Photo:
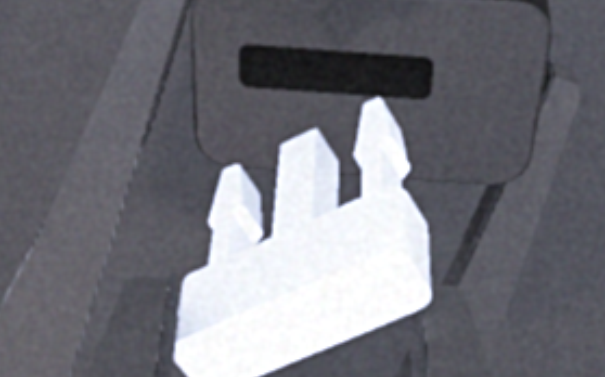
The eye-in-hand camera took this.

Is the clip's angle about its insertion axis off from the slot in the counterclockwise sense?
Yes.

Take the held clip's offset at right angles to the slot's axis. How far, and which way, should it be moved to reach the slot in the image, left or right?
2.6 mm right

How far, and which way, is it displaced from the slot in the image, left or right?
2.6 mm left

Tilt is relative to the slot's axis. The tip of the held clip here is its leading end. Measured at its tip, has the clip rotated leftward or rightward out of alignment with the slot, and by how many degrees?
Leftward, 2°

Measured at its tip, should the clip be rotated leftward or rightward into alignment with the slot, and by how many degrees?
Rightward, 2°

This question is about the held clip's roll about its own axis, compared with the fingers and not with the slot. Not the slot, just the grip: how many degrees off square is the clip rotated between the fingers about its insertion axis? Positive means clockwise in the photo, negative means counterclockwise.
-31°

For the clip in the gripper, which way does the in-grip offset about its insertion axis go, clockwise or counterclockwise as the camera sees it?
counterclockwise

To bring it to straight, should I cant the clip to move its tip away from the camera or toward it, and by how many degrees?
Tip toward the camera, 3°

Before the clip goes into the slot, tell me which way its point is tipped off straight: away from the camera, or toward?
Away
